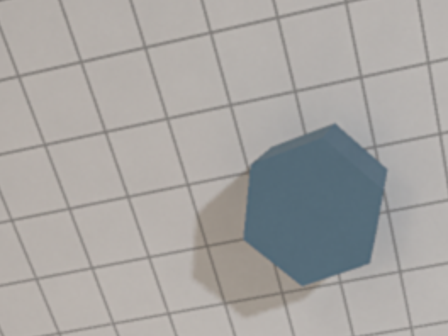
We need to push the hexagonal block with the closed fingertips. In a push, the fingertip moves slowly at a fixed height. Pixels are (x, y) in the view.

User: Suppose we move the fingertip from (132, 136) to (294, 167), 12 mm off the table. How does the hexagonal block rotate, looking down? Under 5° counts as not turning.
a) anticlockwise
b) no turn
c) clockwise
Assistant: c
